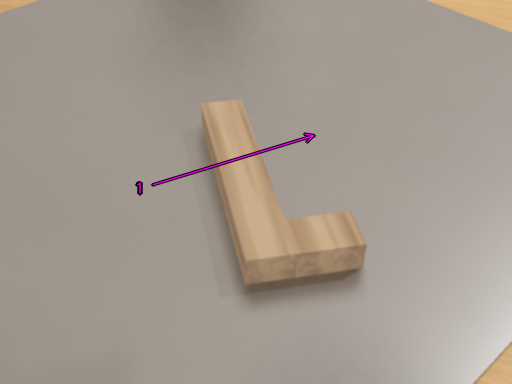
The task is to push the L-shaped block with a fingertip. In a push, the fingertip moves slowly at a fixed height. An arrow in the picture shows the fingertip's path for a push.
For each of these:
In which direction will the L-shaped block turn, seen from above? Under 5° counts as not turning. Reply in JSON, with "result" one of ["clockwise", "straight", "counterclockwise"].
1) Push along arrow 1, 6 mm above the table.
{"result": "clockwise"}
